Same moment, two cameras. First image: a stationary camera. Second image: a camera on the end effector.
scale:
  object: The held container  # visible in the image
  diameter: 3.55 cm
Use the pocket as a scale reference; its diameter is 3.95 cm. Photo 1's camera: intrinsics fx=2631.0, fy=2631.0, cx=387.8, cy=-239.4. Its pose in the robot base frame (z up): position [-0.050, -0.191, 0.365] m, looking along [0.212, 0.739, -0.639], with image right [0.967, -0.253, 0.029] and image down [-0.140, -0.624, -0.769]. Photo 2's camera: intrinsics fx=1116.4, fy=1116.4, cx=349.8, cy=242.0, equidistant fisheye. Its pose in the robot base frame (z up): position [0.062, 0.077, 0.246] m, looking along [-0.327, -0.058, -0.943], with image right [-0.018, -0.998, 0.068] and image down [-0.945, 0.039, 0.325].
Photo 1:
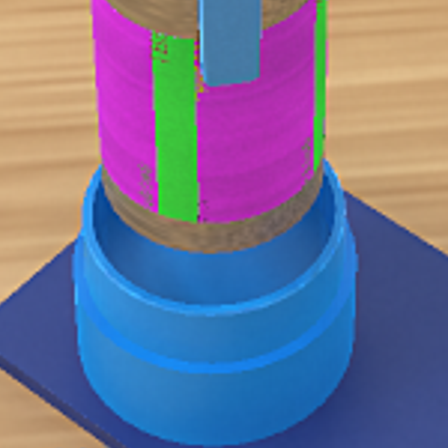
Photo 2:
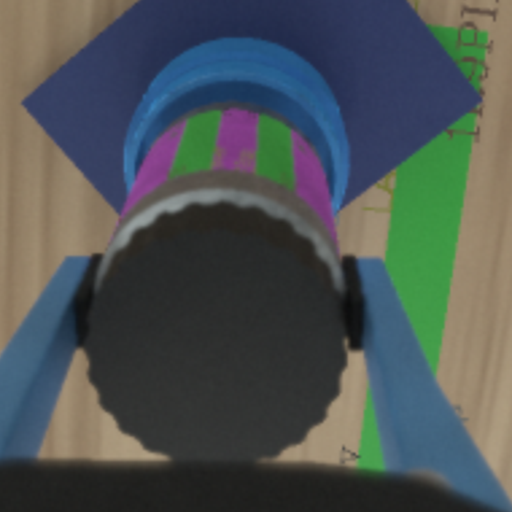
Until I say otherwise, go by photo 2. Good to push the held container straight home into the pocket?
Yes. It's lined up and straight, so push it straight in.
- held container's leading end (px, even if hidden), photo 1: (213, 174)
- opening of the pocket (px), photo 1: (214, 208)
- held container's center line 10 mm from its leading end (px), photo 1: (212, 132)
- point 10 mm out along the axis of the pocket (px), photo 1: (213, 167)
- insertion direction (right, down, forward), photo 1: [-0.03, 0.77, 0.64]
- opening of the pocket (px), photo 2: (234, 179)
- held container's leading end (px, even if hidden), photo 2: (233, 191)
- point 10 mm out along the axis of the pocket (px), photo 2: (232, 194)
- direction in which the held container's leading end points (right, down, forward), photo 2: [-0.07, -0.32, 0.94]
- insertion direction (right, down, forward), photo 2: [-0.07, -0.32, 0.94]
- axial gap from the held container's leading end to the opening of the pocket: 8.2 mm
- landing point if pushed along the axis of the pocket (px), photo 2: (234, 179)
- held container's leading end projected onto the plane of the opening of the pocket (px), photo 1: (214, 208)
